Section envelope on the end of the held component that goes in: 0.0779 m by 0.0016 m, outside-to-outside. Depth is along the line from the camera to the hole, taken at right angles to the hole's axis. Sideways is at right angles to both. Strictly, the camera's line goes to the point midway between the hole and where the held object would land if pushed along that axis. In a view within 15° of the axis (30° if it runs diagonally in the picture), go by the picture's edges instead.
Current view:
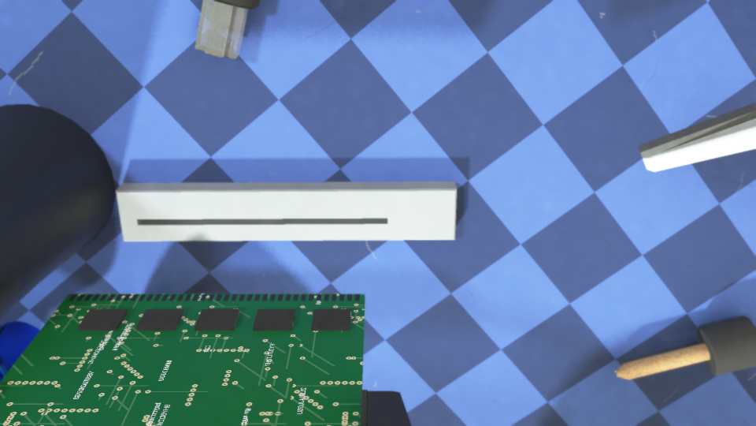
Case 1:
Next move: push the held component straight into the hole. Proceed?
Not yet. Shift the held component 4.5 mm right and 5.3 mm towards the camera. Then guide it straight in.

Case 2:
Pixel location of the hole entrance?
[262, 221]

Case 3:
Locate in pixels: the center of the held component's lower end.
[217, 296]

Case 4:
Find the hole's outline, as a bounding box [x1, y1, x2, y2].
[141, 218, 383, 225]

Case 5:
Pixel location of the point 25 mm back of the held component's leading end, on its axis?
[196, 348]

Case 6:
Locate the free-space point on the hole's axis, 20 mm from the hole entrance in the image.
[252, 249]

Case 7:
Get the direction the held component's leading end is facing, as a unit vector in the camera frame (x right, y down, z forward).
[0.00, -0.39, 0.92]

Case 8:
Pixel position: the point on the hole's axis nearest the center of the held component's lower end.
[239, 285]

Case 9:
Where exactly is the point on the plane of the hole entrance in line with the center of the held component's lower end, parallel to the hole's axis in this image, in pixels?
[243, 231]

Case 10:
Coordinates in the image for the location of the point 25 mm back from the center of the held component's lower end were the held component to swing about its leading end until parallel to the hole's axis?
[196, 348]
